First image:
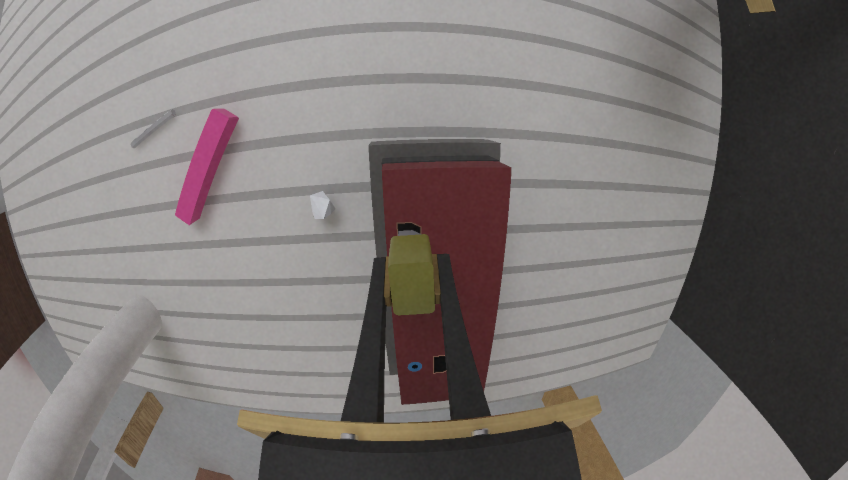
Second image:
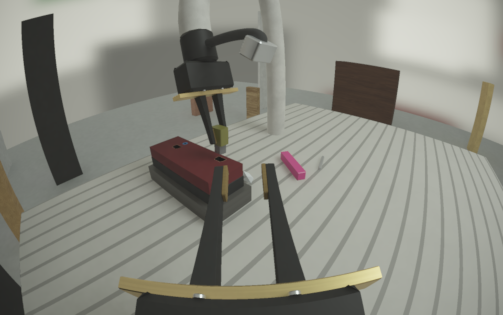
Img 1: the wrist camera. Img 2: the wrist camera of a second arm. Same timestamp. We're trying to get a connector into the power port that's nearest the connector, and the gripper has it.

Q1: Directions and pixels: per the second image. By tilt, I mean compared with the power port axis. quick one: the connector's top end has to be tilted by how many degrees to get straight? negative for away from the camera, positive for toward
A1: +2°

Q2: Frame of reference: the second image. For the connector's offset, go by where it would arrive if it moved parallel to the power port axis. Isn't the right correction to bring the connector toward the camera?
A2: No

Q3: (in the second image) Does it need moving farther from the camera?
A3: Yes.

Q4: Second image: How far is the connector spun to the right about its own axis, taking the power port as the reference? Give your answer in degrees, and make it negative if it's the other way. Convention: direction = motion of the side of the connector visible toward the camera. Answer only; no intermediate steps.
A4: 2

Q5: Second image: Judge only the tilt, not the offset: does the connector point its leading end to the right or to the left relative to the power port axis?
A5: left
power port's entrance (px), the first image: (409, 238)
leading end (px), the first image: (410, 245)
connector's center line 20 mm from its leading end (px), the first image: (411, 265)
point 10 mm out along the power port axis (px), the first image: (410, 246)
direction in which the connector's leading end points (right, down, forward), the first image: [-0.05, -0.40, 0.92]
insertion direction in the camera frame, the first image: [-0.11, -0.40, 0.91]
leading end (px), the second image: (219, 152)
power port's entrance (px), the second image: (219, 159)
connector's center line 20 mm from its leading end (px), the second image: (219, 139)
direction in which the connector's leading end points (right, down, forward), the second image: [-0.03, 0.91, 0.40]
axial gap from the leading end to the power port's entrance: 12 mm
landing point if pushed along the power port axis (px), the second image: (220, 159)
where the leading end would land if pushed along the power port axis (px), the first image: (409, 236)

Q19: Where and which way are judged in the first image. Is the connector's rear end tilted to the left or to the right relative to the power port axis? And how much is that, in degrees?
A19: 3° left

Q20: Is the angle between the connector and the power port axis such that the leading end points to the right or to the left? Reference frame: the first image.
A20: right
